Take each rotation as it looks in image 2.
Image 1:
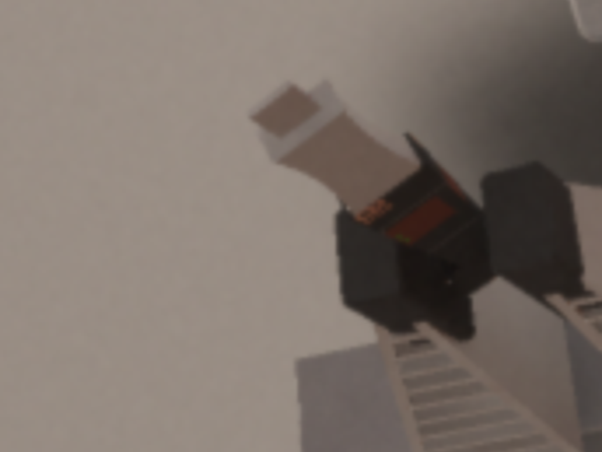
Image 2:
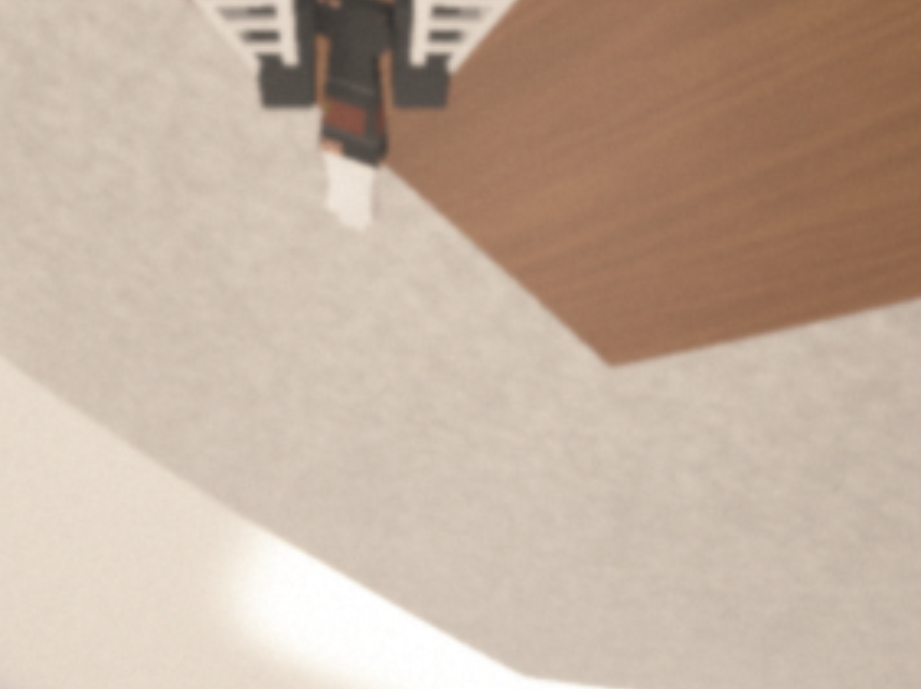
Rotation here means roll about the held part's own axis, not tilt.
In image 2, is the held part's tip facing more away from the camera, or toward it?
Away
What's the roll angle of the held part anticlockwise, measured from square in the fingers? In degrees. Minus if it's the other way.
-23.1
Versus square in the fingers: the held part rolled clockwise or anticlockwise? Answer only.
Clockwise
